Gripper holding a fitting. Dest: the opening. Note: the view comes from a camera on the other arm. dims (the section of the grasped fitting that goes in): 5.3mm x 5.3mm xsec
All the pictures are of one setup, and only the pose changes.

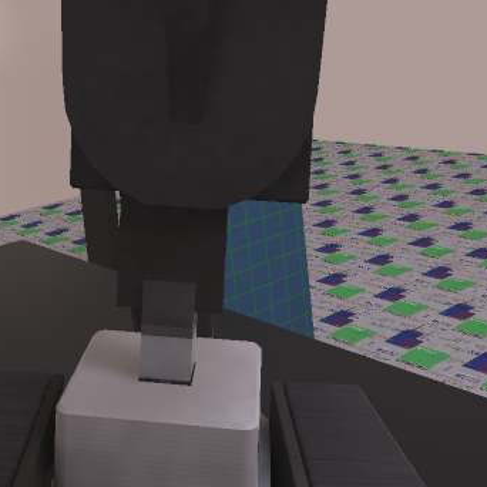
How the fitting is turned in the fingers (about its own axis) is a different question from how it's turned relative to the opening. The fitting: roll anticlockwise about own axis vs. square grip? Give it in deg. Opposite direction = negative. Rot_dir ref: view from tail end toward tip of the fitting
0
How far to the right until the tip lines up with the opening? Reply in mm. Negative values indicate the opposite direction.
0
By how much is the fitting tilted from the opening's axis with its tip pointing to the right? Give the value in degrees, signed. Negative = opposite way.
0
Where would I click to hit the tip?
(167, 368)
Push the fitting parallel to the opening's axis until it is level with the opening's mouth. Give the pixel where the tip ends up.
(167, 371)

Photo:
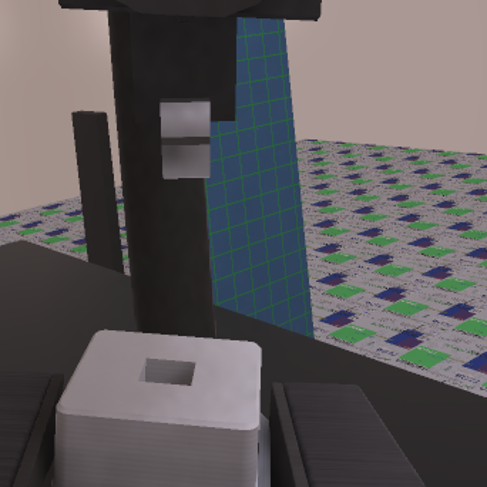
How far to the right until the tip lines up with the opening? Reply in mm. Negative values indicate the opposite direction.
-1
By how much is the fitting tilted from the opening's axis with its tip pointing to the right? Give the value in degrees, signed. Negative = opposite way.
+3
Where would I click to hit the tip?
(186, 164)
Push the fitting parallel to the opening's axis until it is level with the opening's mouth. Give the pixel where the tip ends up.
(178, 335)

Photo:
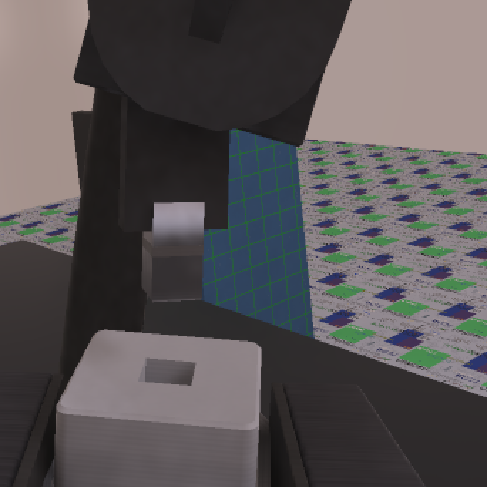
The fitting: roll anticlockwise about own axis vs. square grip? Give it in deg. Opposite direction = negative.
+20
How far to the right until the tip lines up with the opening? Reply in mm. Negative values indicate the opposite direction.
0
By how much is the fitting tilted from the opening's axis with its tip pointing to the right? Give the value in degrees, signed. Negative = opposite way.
+1
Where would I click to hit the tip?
(171, 294)
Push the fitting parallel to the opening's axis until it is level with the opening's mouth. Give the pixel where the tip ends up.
(167, 371)

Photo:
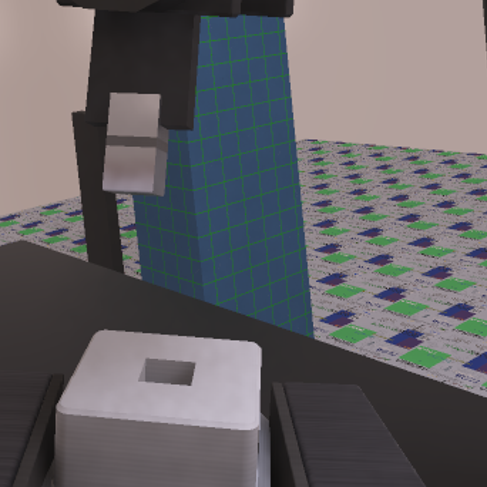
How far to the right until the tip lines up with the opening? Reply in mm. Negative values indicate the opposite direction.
+4
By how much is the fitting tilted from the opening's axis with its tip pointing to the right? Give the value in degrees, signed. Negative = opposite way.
-2
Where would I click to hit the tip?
(133, 193)
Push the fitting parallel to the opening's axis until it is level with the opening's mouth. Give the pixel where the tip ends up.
(126, 370)

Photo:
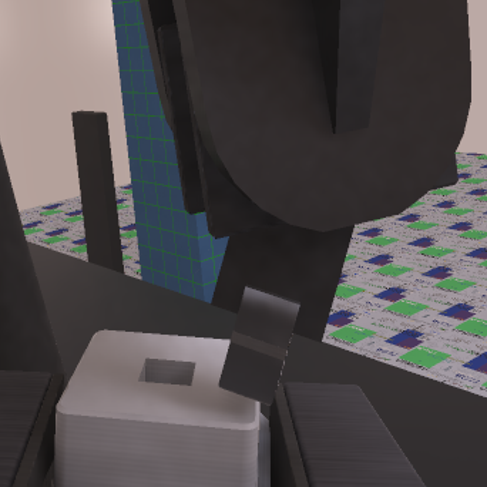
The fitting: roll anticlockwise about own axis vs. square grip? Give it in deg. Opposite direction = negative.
-27
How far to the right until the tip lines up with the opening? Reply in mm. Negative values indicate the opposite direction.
-8
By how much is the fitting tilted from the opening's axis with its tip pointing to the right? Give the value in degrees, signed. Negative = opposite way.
-12
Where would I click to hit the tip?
(248, 386)
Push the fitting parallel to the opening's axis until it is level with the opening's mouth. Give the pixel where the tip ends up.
(247, 408)

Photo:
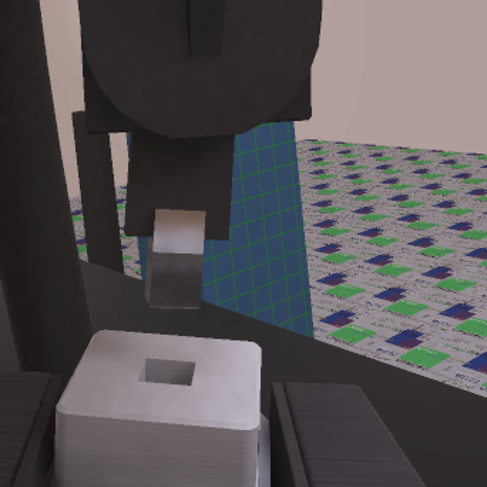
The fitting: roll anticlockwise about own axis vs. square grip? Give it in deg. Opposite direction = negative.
0
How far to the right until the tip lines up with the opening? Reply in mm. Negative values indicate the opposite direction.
0
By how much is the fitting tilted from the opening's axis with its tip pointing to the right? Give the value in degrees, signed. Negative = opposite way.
-1
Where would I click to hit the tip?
(171, 303)
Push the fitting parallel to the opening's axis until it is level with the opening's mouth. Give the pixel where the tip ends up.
(168, 366)

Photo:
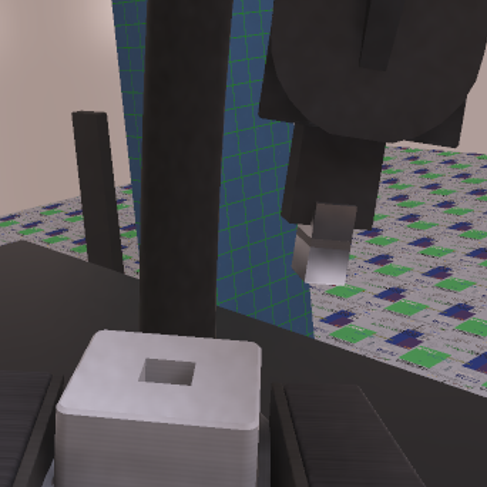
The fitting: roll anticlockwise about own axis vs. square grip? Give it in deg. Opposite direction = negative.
+17
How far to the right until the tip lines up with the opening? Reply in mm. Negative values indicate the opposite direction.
-16
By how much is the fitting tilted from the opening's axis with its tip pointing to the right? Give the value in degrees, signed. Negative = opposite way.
-5
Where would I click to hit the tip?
(317, 277)
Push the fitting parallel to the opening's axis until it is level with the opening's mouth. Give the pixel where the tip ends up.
(315, 314)

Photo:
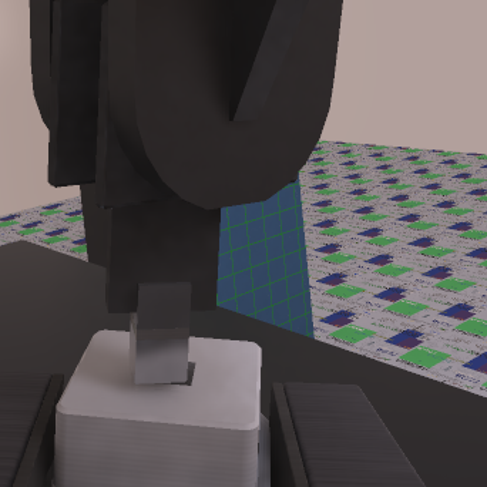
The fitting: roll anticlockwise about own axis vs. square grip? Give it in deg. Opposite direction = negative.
-26
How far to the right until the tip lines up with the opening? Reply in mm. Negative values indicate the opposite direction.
+1
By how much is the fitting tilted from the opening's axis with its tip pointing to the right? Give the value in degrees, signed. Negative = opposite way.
0
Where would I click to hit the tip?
(157, 371)
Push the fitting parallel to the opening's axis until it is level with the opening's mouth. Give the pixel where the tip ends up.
(156, 381)
